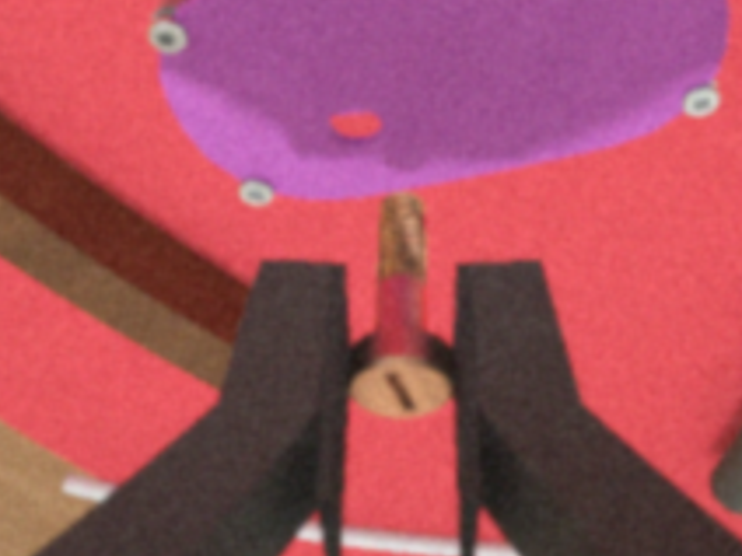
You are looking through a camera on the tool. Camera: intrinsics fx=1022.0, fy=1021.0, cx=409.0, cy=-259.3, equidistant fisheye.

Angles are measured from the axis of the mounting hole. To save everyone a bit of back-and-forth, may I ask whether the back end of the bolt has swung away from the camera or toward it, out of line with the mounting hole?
Toward

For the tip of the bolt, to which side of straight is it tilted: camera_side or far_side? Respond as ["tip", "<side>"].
["tip", "far_side"]

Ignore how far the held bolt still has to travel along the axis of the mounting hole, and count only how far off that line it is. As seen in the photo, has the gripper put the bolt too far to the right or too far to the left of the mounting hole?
It has put it too far to the right.

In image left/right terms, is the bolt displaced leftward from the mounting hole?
No

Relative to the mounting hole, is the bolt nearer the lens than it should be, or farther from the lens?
Farther
